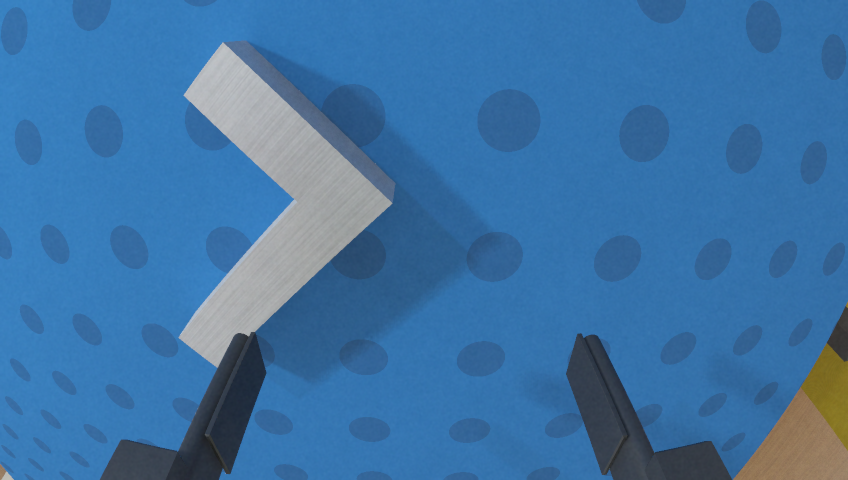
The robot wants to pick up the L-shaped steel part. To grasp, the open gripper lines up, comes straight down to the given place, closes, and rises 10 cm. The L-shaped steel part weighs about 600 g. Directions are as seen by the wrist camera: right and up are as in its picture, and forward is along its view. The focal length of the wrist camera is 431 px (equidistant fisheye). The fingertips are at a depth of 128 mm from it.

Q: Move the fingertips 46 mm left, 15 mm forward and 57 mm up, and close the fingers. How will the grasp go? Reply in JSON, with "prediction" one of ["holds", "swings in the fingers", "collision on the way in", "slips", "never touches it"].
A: {"prediction": "holds"}

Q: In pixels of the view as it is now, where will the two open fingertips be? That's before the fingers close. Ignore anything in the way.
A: [166, 185] and [427, 179]

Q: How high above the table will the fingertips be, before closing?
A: 14 mm
